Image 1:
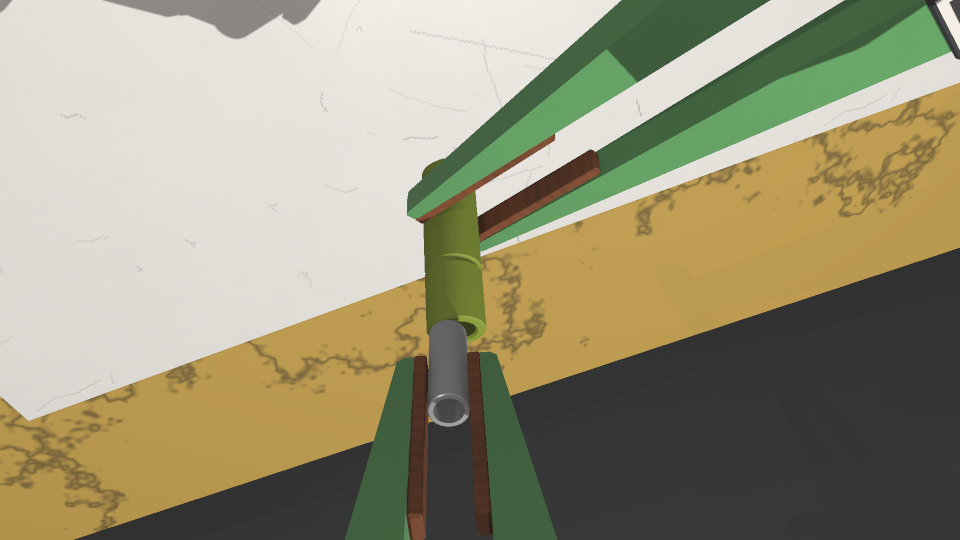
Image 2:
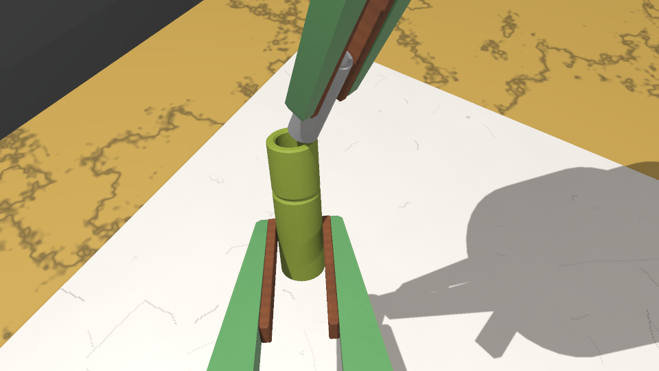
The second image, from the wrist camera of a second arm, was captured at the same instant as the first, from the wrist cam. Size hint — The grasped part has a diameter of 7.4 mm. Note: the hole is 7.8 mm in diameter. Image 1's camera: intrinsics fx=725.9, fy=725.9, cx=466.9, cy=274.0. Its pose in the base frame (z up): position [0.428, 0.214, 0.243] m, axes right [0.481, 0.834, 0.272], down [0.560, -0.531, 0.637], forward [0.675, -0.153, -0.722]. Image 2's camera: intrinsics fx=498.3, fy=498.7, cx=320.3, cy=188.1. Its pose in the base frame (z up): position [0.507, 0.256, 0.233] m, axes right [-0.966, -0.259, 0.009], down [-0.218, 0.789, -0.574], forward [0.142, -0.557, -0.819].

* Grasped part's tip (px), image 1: (447,335)
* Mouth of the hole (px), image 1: (456,331)
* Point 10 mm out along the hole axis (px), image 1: (459,377)
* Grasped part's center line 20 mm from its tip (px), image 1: (448,401)
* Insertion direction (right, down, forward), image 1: [-0.06, -0.85, 0.53]
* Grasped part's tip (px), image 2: (303,130)
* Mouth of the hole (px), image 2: (291,138)
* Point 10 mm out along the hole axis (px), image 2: (288,98)
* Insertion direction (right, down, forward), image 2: [0.05, 0.82, 0.57]
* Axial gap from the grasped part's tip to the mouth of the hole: 1.9 mm
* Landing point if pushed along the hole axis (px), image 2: (303,138)
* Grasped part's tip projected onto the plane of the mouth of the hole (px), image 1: (447,326)
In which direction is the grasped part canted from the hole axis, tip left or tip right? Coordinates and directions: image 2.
Left
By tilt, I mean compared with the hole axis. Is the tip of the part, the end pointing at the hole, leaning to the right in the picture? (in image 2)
No
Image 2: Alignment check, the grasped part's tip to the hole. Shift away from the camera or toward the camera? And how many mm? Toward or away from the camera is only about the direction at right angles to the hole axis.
Away, 0.4 mm
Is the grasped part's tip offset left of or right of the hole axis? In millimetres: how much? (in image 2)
Right, 2.8 mm
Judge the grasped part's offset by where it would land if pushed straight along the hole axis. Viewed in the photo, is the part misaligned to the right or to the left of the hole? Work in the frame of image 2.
Right
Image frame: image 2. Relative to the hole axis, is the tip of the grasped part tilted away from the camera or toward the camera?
Away
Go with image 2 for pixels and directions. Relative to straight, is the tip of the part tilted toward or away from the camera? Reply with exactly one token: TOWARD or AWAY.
AWAY
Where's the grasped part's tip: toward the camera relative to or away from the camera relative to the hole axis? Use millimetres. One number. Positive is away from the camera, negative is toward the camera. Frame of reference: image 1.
-2.2
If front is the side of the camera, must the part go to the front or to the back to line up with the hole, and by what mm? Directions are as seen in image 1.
To the back, 2.2 mm.
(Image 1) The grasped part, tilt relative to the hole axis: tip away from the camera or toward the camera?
Away
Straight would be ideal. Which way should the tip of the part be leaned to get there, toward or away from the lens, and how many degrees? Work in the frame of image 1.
Toward the lens, 28°
